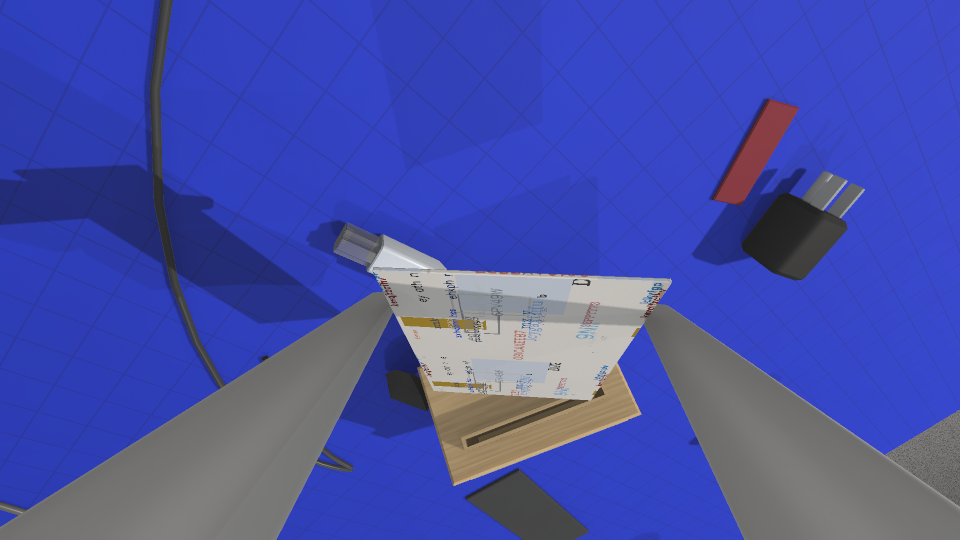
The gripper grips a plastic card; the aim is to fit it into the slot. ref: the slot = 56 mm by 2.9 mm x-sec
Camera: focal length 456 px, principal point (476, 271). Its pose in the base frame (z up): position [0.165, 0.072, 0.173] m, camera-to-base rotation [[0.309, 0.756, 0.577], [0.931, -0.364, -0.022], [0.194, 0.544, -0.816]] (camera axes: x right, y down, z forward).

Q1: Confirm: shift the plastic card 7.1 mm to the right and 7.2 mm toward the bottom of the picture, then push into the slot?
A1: Not yet. Tilt the plastic card's back end 5° to the left and 11° toward the bottom of the picture, pivoting on its tip. Turn it 23° anticlockwise, as seen from its back end. Then make that move, and push it straight in.

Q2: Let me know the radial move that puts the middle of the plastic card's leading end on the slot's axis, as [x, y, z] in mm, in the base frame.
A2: [5.2, 4.2, 7.6]

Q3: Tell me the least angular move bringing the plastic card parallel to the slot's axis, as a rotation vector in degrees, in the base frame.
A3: [5, 8, 7]

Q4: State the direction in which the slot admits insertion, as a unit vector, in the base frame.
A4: [0.83, 0.00, -0.56]
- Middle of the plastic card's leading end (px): (511, 394)
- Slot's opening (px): (534, 417)
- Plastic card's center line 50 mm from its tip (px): (514, 343)
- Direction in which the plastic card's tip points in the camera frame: [0.05, 0.49, 0.87]

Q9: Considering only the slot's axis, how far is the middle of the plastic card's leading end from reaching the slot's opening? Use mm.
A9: Hard to tell when looking along the axis: probably 15 to 34 mm. A look from the side would settle it.
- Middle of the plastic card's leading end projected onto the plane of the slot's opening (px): (515, 397)
